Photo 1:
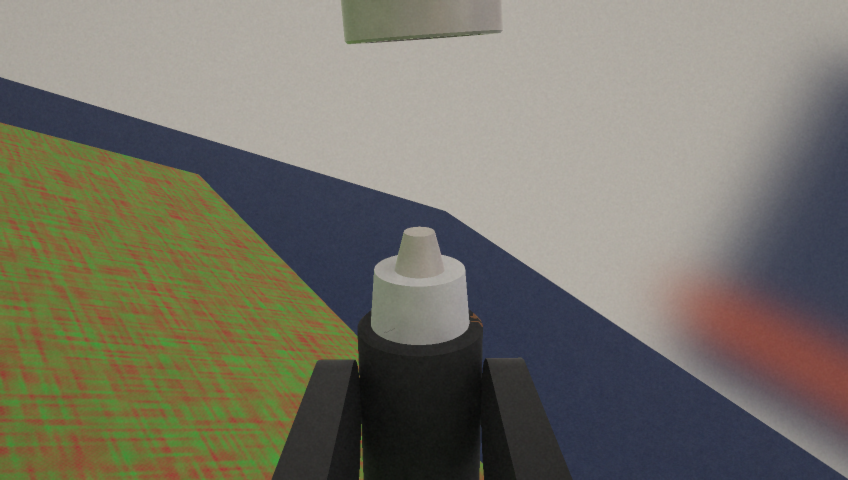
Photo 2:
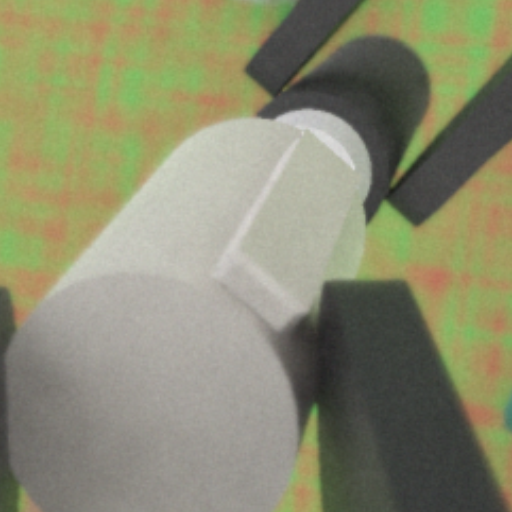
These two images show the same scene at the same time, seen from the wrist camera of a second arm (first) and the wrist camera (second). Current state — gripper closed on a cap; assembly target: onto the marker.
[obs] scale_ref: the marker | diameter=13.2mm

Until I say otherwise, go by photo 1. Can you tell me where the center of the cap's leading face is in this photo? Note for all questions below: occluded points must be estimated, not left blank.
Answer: [424, 38]

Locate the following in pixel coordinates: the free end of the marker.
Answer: [419, 231]

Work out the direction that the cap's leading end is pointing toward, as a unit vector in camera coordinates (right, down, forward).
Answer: [0.07, 0.96, 0.26]

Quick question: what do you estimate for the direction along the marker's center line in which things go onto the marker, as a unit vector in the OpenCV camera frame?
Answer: [0.01, 0.94, 0.33]

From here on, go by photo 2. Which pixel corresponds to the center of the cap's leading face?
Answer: [256, 224]

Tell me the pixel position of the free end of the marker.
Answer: [291, 193]

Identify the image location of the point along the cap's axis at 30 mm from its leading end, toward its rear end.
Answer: [175, 364]

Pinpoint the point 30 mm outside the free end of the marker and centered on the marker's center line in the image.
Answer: [235, 261]

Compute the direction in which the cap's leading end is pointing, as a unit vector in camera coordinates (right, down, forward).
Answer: [0.22, -0.18, 0.96]

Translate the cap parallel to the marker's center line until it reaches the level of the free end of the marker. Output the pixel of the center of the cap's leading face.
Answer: [297, 175]

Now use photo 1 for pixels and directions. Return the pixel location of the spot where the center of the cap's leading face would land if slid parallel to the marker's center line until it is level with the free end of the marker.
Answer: [425, 235]

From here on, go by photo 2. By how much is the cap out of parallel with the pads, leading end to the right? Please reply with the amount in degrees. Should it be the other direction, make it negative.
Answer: 13.4

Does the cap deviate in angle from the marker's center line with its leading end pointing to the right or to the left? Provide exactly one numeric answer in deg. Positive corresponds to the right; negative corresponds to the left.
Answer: 0.1

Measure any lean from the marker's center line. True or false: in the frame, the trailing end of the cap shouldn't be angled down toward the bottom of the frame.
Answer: True

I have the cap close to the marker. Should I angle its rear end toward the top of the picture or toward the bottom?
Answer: Top

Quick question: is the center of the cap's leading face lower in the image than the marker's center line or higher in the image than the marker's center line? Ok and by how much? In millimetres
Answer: Higher, 1.8 mm

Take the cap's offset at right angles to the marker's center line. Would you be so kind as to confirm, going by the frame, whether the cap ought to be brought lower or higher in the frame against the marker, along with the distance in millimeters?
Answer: Lower, 1.8 mm
